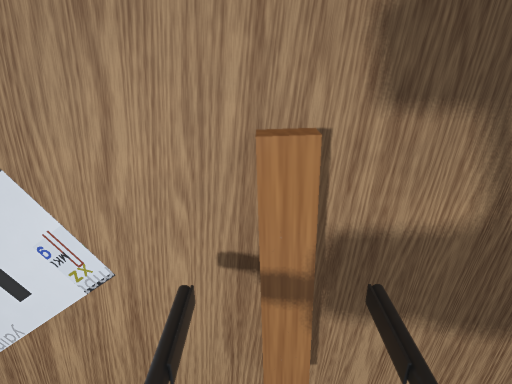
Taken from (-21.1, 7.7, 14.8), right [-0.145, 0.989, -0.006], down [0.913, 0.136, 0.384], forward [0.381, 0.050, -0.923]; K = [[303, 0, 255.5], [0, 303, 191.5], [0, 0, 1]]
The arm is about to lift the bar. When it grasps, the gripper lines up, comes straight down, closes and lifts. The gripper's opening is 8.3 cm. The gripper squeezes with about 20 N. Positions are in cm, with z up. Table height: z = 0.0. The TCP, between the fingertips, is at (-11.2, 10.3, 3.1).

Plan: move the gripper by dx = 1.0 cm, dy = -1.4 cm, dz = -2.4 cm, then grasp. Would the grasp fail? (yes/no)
no
